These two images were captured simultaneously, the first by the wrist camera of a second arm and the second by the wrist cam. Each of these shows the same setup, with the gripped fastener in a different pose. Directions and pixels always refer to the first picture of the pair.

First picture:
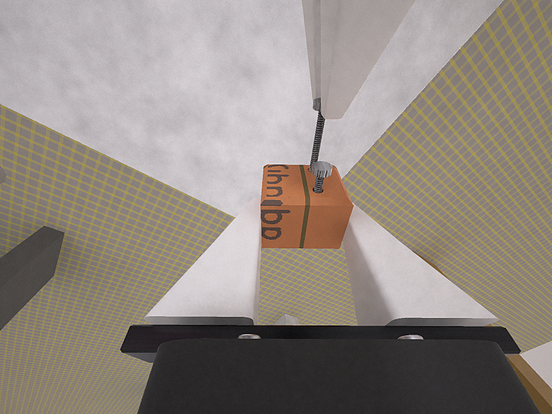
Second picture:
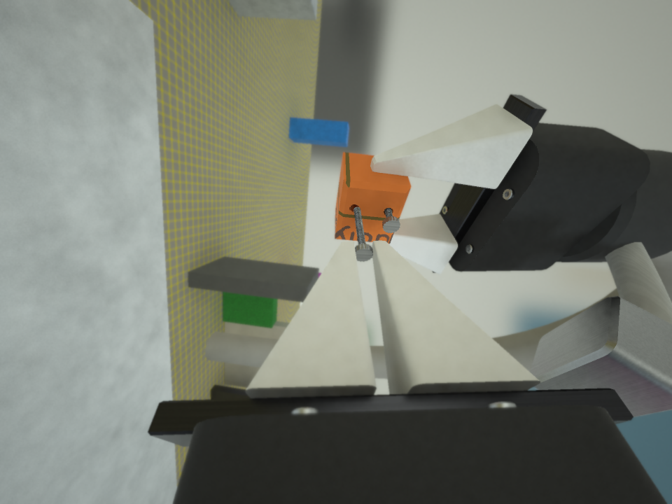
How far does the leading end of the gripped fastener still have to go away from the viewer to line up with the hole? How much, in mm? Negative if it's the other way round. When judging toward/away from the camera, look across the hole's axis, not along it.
1.3
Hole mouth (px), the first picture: [312, 169]
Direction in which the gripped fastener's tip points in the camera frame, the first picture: [-0.03, 0.74, 0.67]

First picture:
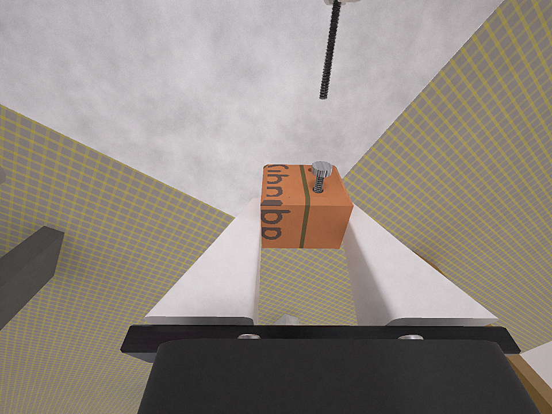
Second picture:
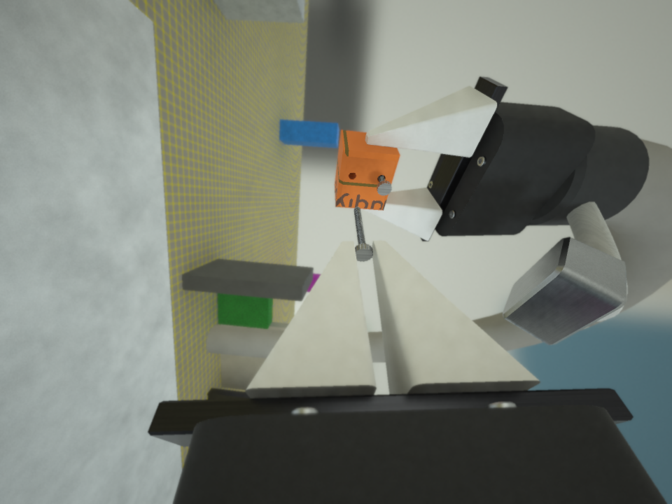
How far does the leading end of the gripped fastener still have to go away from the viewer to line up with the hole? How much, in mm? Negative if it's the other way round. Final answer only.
0.0
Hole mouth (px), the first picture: [312, 169]
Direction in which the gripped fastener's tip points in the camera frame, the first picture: [-0.02, 0.76, 0.65]

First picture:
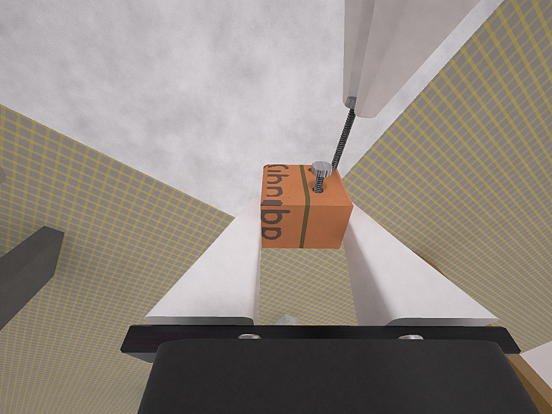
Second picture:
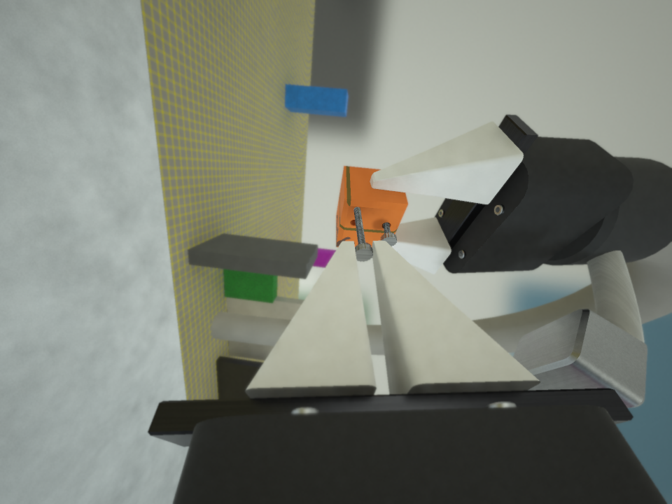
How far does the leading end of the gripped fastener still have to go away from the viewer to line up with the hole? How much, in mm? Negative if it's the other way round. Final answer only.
-2.7
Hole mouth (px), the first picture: [312, 169]
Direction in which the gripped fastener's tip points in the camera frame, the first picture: [-0.13, 0.74, 0.66]

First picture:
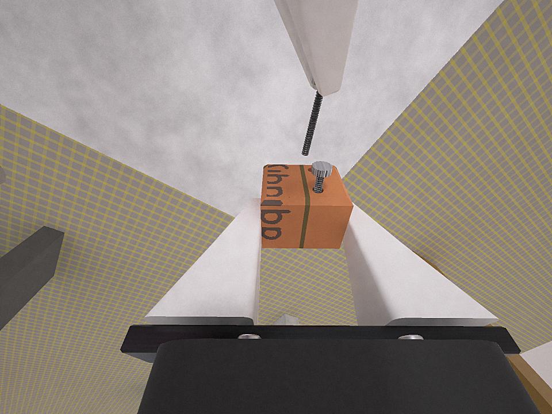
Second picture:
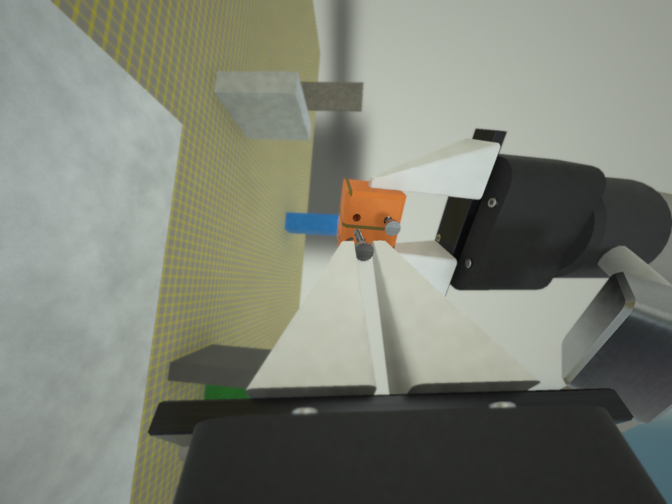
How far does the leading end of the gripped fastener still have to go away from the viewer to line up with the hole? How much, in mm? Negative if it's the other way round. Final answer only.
0.8
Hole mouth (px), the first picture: [312, 169]
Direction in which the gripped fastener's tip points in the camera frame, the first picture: [-0.15, 0.77, 0.62]

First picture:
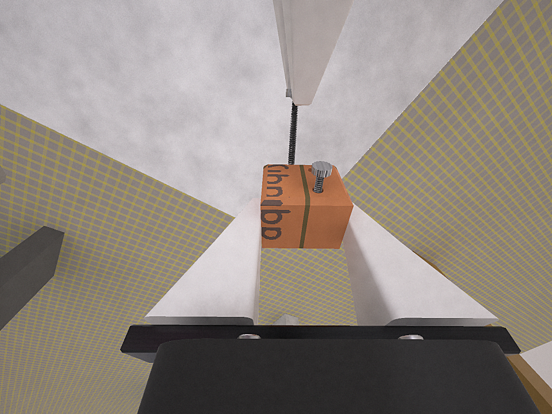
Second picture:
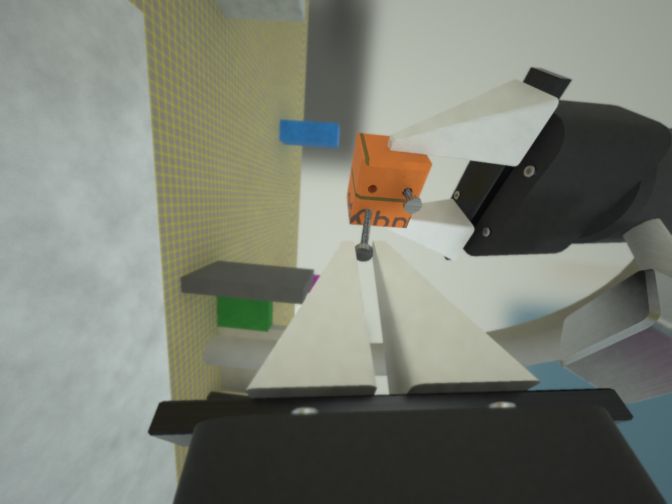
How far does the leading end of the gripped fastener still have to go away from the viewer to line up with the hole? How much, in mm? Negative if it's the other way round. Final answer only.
1.5
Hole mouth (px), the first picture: [312, 169]
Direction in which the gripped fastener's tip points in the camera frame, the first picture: [-0.03, 0.88, 0.48]

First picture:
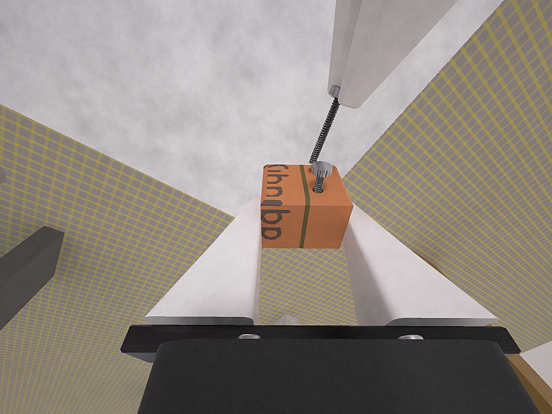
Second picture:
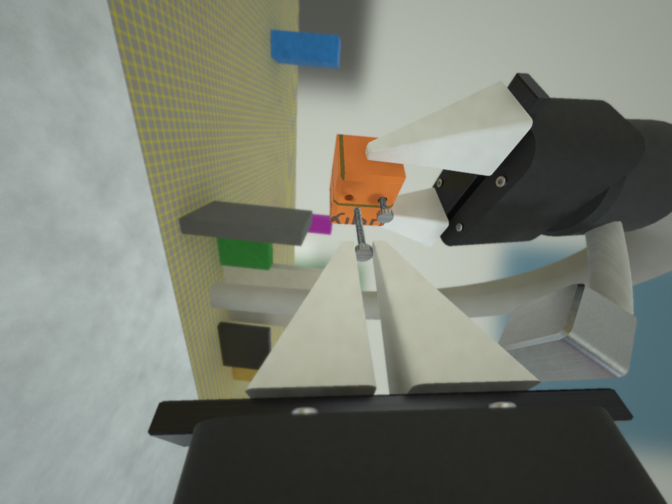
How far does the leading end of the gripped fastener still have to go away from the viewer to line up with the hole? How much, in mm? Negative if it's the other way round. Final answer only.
3.8
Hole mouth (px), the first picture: [312, 169]
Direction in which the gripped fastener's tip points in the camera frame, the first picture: [-0.26, 0.75, 0.61]
